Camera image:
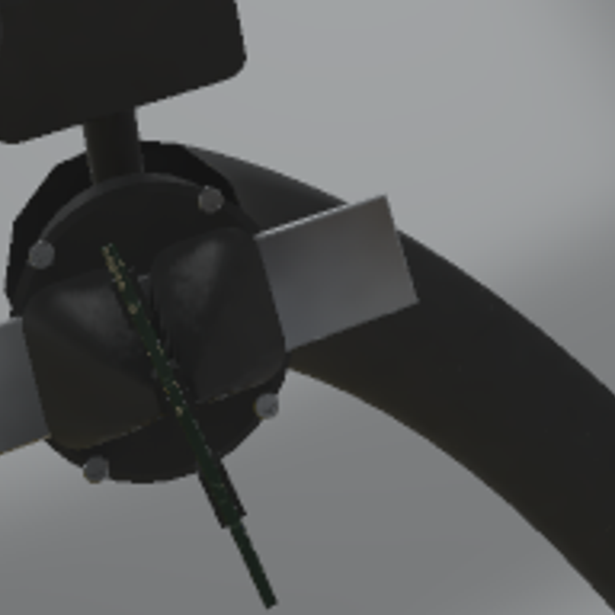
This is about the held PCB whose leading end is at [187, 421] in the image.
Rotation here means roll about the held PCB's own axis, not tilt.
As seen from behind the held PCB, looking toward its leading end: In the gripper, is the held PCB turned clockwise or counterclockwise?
Clockwise

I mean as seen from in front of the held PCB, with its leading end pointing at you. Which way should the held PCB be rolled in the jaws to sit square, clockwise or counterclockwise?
Clockwise
